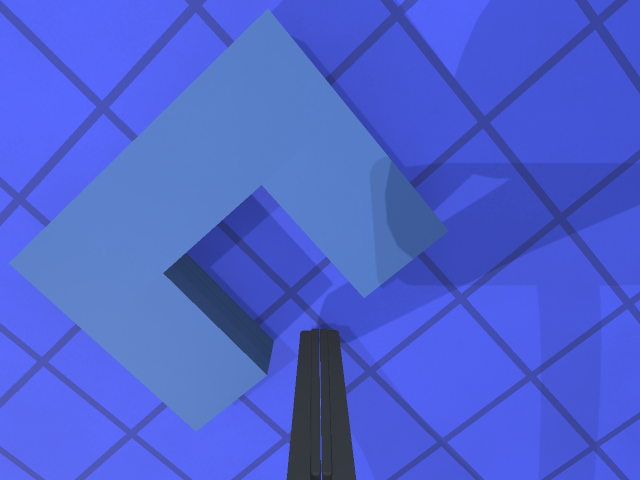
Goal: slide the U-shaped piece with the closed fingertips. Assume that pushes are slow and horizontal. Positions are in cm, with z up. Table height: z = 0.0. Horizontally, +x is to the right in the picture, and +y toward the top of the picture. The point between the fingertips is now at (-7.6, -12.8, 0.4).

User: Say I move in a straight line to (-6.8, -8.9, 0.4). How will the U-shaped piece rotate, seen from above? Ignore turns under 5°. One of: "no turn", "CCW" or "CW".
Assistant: CCW
